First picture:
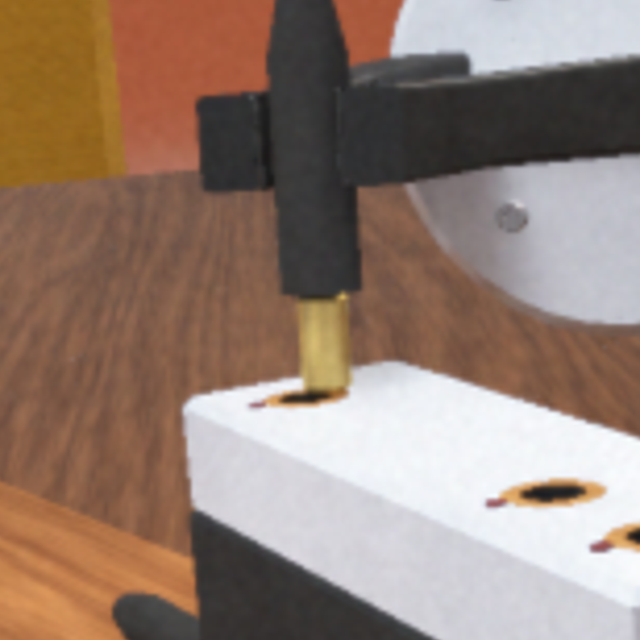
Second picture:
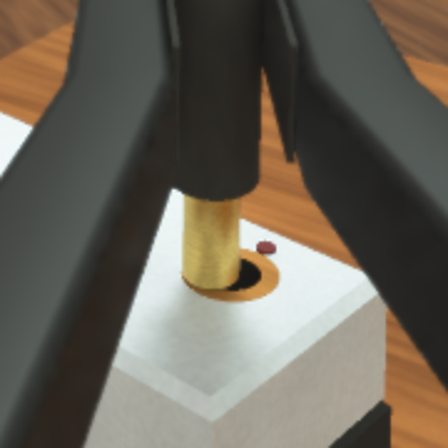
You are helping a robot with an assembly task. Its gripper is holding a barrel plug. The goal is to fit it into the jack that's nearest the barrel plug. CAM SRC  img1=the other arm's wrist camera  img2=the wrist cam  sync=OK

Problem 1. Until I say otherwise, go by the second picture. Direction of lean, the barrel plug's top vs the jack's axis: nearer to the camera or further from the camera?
nearer
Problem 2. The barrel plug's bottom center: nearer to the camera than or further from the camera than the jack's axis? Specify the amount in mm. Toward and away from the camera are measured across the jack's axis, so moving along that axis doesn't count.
nearer, 1.5 mm
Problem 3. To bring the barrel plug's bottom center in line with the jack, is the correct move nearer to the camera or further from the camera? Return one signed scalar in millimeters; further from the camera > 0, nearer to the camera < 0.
+1.5
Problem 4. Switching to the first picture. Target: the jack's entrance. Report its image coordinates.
[306, 397]
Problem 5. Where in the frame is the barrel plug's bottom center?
[328, 392]
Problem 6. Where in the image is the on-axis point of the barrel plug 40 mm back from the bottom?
[305, 20]
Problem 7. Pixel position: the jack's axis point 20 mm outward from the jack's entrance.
[289, 215]
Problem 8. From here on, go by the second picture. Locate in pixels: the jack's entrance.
[230, 273]
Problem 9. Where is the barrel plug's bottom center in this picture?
[210, 278]
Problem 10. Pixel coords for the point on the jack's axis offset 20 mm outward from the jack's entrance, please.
[232, 75]
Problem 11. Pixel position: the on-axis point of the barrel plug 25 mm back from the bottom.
[215, 36]
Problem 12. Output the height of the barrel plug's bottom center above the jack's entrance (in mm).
0.3 mm
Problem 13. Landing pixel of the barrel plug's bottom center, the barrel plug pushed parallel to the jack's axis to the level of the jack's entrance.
[210, 281]
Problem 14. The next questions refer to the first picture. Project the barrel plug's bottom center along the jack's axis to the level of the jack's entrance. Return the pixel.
[328, 395]
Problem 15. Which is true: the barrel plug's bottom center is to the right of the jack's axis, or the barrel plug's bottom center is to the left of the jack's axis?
right
